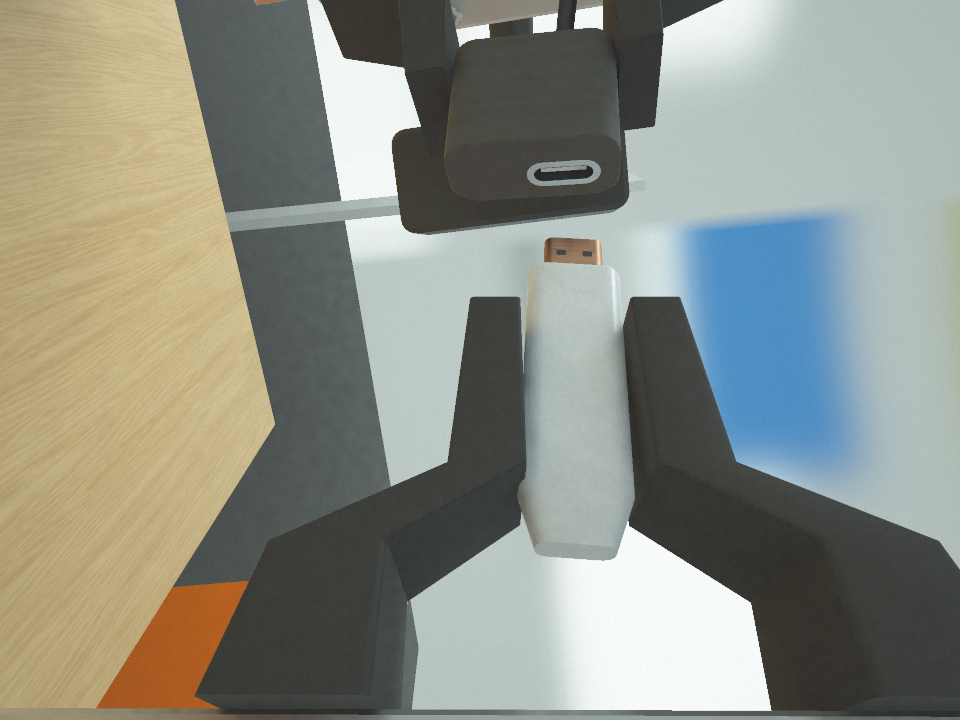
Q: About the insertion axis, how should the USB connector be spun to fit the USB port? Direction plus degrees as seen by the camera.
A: CCW 9°
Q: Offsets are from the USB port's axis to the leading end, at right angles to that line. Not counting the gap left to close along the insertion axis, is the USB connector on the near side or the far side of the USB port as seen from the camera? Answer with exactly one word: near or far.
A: far
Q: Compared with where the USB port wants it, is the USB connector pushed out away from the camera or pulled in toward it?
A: Pushed out
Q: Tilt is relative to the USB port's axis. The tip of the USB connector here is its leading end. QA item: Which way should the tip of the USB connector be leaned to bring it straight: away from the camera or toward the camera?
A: The tip should be leaned 11° toward the camera.
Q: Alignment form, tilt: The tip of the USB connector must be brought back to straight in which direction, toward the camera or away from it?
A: The tip must be brought back 11° toward the camera.
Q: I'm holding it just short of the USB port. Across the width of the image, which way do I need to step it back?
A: To the left.
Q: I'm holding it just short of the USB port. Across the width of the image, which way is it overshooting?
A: To the right.
